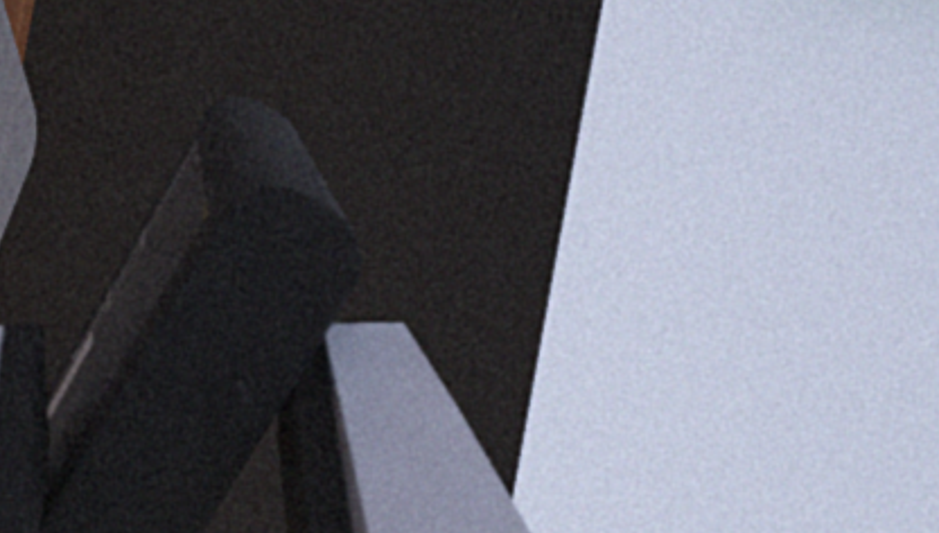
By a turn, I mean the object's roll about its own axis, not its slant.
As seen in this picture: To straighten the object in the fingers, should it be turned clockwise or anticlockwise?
Anticlockwise
